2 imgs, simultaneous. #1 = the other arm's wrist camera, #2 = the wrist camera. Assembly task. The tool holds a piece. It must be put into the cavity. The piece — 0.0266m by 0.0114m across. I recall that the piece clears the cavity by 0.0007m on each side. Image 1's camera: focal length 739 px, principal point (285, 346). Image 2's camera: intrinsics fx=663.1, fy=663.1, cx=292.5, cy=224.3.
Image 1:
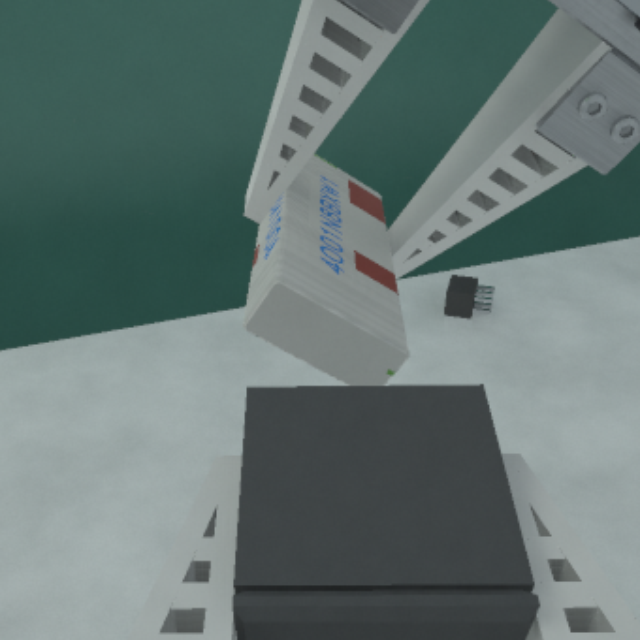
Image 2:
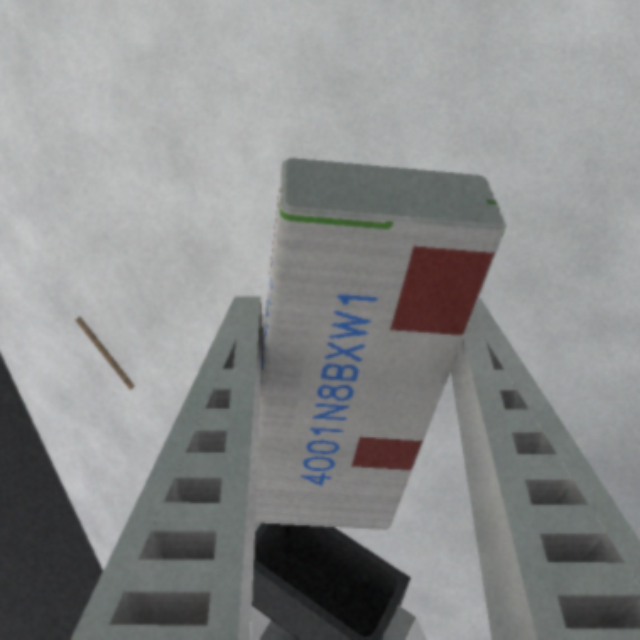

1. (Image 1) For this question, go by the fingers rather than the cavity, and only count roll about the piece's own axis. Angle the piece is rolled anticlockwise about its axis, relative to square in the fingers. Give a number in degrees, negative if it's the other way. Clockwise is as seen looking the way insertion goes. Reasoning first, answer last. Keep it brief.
Across its tip, its midline runs from (259, 305) to (390, 377)
Square in the fingers, that would run from (259, 305) to (390, 376)
So it's rolled about 0°
So: 0
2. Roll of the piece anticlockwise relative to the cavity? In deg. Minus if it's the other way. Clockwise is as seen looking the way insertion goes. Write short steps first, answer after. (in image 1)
Across its tip, its midline runs from (259, 305) to (390, 377)
Matched to the cavity, that would run from (249, 341) to (405, 342)
So it's rolled about 33° anticlockwise
So: 33
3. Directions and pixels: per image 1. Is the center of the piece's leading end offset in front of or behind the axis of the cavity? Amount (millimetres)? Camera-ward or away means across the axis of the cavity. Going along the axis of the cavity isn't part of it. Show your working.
Image 1: tip at (326, 342), cavity at (362, 425)
Image 2: tip at (317, 497), cavity at (323, 567)
Let g be the gap along the axis, d the offset away from image 1's camera, and s the offset to the right in image 1
s ≈ -4.5 mm
In image 1 it looks 13.9 mm out along the axis: 0.76 g - 0.65 d - 0.02 s = 13.9
In image 2 it looks 11.3 mm out along the axis: 0.3 g + 0.81 d - 0.5 s = 11.3
Solving: g = 21.1 mm, d = 3.4 mm
So: 3.4 mm behind
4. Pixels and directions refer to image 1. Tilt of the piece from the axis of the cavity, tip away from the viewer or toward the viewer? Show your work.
Tip at (326, 342)
50 mm back along its center line: (325, 219)
If it were straight, that would be at (319, 182)
The difference has a component of 34.7 px away from the viewer
At about 3.97 px/mm, that's 34.7 / 3.97 = 8.7 mm
Its tail end leans asin(8.7 / 50) = 10° that way, so its tip points toward the viewer
So: toward
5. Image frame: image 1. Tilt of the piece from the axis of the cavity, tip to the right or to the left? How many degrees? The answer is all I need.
1 degree left
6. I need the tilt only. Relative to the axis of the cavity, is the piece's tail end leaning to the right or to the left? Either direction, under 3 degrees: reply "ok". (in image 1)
ok
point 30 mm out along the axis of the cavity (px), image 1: (350, 290)
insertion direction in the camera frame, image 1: [-0.01, 0.68, -0.73]
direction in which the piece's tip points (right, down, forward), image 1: [-0.04, 0.55, -0.84]
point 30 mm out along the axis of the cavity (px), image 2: (327, 508)
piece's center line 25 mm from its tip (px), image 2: (337, 415)
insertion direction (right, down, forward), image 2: [0.01, 0.70, 0.71]
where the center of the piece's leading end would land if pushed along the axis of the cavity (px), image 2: (315, 539)
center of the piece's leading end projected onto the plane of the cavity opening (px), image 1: (331, 442)
